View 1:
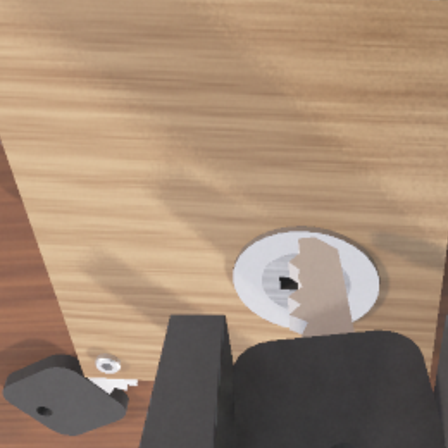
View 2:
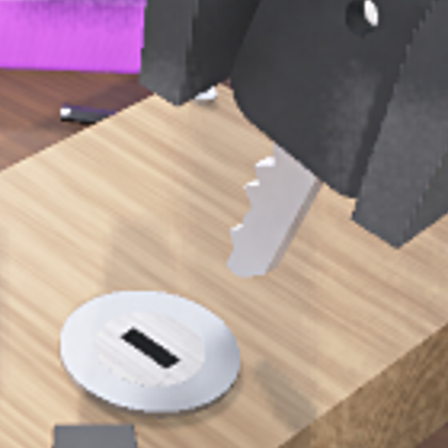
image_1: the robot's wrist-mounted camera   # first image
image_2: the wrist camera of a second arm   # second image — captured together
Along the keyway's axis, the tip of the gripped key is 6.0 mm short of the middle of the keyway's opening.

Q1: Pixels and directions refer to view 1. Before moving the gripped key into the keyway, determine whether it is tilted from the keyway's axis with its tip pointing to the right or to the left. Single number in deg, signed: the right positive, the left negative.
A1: -10
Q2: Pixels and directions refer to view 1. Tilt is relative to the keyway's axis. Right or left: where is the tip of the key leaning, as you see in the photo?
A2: left
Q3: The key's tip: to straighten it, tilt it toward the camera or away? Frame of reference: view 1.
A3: Toward, by 5°.
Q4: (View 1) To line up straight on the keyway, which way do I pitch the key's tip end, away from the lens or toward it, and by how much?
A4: Toward the lens, 5°
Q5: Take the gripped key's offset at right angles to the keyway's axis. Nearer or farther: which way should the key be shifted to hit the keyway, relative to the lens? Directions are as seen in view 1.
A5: Farther
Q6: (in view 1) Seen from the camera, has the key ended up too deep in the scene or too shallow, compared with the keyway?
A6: Too shallow
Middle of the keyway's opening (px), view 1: (306, 284)
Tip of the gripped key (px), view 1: (306, 245)
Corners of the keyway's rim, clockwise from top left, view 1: (279, 276), (332, 278), (332, 291), (280, 289)
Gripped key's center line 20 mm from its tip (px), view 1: (324, 349)
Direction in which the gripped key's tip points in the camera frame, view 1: [-0.13, -0.74, 0.66]
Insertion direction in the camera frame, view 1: [0.06, -0.79, 0.61]
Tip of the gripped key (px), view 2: (239, 267)
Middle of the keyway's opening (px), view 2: (150, 348)
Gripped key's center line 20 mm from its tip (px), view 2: (302, 146)
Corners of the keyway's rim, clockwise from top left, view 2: (118, 336), (134, 326), (182, 360), (166, 370)
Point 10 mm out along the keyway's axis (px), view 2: (160, 287)
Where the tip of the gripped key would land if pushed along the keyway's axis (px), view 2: (230, 303)
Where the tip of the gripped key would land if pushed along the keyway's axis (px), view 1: (309, 215)
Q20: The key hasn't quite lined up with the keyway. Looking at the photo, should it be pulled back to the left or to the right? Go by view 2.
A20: It should be pulled back to the left.
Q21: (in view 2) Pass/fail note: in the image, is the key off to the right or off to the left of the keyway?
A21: Off to the right
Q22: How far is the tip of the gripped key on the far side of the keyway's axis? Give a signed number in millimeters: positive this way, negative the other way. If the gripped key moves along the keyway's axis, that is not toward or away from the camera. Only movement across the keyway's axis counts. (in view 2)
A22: 12
